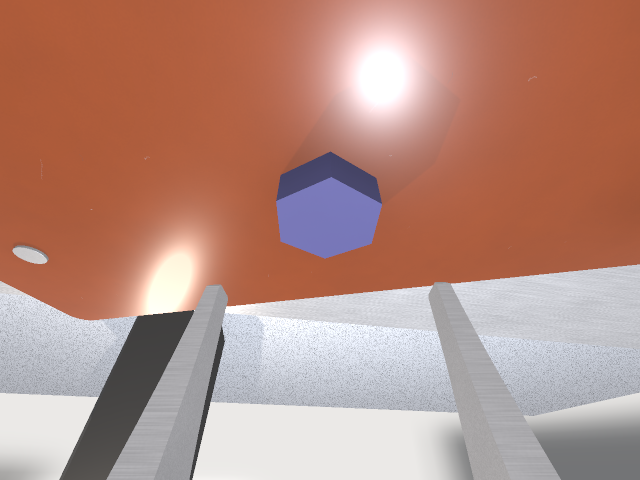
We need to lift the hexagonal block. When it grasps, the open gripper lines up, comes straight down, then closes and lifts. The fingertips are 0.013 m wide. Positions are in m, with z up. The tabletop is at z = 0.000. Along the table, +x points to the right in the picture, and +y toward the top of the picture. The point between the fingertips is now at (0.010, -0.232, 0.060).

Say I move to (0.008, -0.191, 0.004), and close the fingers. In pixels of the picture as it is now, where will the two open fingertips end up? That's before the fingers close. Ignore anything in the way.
(226, 140) and (423, 135)

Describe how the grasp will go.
The fingers miss it, and close on air.
